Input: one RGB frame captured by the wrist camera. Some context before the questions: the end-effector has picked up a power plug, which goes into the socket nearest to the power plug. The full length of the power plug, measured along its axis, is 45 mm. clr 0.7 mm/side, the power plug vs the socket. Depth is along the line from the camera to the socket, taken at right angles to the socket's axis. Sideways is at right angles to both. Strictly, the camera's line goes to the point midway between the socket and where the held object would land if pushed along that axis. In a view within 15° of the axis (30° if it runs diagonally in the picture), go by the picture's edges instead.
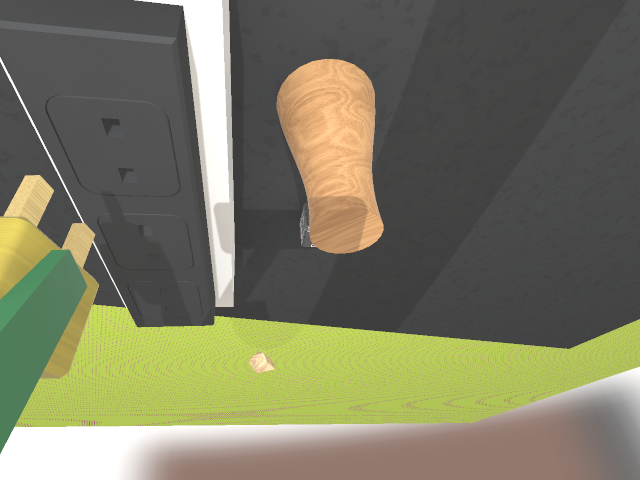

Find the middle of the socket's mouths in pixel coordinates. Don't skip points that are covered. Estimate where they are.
(120, 153)

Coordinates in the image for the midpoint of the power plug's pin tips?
(64, 206)

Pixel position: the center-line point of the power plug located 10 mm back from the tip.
(51, 234)

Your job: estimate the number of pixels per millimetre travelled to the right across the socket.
3.3

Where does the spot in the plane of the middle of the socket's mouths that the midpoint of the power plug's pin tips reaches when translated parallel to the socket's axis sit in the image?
(87, 141)

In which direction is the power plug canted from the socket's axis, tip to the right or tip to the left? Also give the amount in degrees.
4.0° right

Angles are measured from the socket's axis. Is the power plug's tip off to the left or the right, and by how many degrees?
The right, 4.0°

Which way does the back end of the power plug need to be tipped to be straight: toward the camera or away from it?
The back end needs to be tipped toward the camera.

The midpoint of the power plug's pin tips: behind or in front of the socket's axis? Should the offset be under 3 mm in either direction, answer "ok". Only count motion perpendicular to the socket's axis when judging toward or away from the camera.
ok

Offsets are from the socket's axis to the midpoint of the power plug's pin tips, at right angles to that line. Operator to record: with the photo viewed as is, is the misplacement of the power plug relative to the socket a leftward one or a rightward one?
Leftward

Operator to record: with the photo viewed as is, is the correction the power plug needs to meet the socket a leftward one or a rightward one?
Rightward

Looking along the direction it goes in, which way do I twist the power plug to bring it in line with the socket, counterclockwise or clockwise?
Twist it 12.2° clockwise.

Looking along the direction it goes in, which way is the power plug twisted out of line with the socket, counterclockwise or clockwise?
It's twisted 12.2° counterclockwise out of line.
